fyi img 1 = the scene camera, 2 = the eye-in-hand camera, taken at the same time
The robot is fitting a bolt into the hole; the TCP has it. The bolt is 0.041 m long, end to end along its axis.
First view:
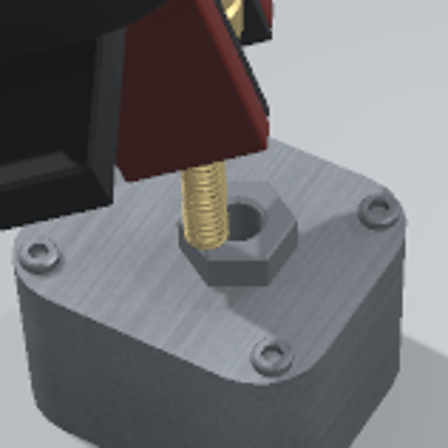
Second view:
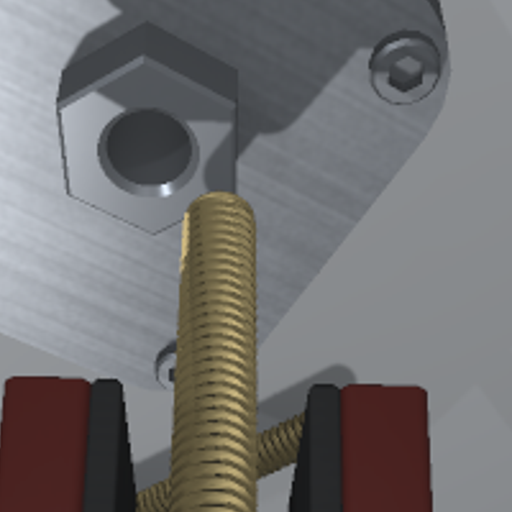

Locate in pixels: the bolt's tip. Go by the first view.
(206, 235)
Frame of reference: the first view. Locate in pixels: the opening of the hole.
(237, 218)
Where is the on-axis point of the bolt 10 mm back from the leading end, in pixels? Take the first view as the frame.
(203, 181)
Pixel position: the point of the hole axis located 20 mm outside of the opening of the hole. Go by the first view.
(233, 109)
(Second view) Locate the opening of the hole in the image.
(148, 153)
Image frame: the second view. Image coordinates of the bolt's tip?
(219, 220)
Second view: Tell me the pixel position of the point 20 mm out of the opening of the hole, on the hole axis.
(133, 317)
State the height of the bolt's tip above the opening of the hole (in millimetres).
3.2 mm
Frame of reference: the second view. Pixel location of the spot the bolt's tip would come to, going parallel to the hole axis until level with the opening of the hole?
(220, 196)
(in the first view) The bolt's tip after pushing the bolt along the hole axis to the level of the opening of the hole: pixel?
(207, 251)
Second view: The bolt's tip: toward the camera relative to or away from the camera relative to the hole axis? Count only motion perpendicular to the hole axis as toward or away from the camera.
Away
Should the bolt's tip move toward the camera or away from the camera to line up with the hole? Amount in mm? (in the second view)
Toward, 3.6 mm
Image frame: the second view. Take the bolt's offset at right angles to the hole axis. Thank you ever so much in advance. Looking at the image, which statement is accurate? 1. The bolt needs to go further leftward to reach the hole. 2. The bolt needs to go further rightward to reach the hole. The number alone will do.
1
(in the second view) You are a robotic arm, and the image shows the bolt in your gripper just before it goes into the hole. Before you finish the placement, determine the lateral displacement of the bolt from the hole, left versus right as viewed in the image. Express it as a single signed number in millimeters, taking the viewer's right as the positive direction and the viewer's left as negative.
+6.0 mm
